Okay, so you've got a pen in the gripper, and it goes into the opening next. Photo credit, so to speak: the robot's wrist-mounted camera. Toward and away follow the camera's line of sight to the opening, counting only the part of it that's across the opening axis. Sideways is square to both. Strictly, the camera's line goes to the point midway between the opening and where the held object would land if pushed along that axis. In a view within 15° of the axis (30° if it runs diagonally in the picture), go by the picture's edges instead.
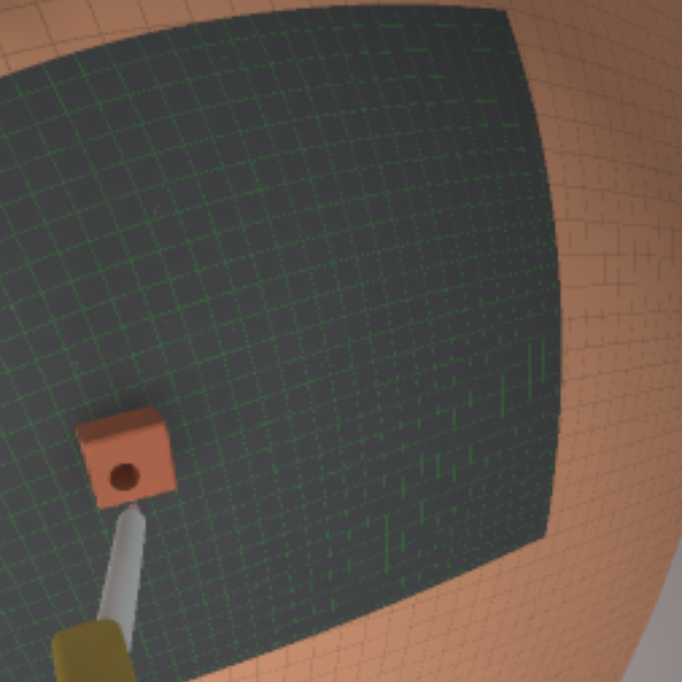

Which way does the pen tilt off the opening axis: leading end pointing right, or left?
right

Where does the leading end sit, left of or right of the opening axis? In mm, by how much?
0.9 mm left

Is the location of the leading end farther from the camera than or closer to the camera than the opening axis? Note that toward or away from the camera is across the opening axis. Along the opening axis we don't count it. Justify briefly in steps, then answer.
Leading end at [134, 502], opening at [124, 477]
Gap along the axis ≈ 30.2 mm
Pushed straight in, it lands at [118, 469]
Its miss has a component of 9.9 px closer to the camera
Scale that way ≈ 2.05 px/mm
Offset = 9.9 / 2.05 = 4.8 mm
Answer: closer

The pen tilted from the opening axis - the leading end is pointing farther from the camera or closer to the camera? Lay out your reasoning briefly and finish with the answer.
Leading end at [134, 502]
50 mm back along its center line: [125, 563]
If it were straight, that would be at [169, 576]
The difference has a component of 25.6 px closer to the camera
At about 2.51 px/mm, that's 25.6 / 2.51 = 10.2 mm
Its back end leans asin(10.2 / 50) = 12° that way, so its leading end points farther from the camera
Answer: farther
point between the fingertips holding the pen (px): [97, 672]
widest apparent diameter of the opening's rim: 31 px
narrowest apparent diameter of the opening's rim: 27 px
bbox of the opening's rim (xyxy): [109, 463, 139, 491]
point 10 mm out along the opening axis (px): [129, 487]
